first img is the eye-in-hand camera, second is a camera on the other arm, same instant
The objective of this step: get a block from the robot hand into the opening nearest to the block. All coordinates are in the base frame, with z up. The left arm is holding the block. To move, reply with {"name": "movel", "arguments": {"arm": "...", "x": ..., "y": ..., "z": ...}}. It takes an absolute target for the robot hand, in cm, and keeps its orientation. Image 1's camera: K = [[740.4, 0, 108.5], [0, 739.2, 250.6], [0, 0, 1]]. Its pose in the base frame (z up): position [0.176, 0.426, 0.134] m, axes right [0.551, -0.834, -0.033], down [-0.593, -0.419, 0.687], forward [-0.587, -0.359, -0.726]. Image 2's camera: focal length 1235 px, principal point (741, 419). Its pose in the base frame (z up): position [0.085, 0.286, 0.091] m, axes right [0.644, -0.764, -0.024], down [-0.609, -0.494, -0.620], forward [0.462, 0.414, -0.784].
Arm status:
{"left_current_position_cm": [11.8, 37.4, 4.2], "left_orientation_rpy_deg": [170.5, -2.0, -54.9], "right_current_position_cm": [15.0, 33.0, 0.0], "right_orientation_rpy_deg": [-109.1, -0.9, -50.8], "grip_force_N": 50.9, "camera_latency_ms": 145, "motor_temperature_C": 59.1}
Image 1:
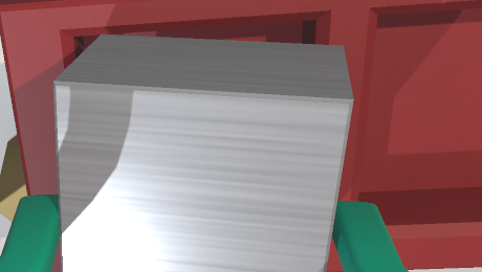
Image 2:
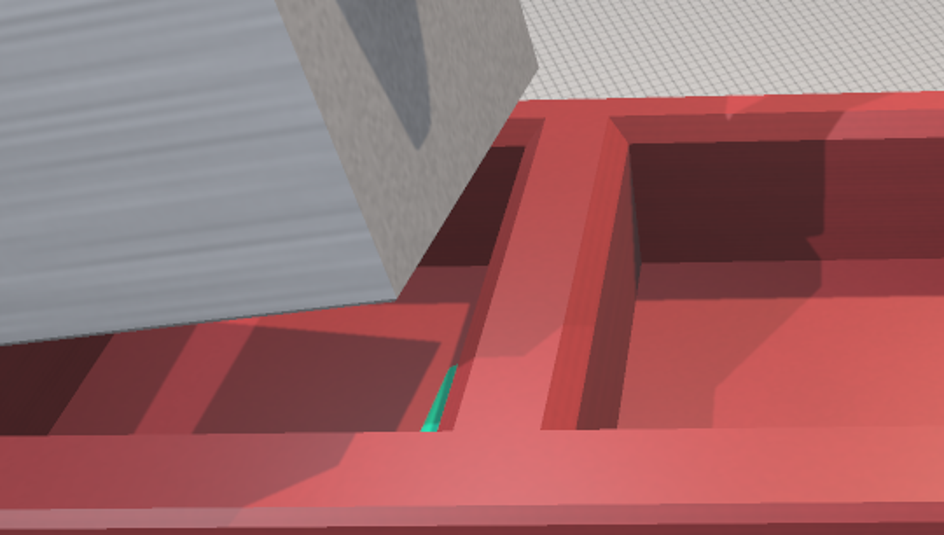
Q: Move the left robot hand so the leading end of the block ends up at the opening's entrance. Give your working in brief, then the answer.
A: Now at [11.8, 37.4, 4.2]
Move by [-0.3, 0.1, -0.5]
x: 11.8 - 0.3 = 11.5
y: 37.4 + 0.1 = 37.5
z: 4.2 - 0.5 = 3.7
Final answer: {"name": "movel", "arguments": {"arm": "left", "x": 11.5, "y": 37.5, "z": 3.7}}
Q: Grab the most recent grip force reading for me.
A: 50.9 N
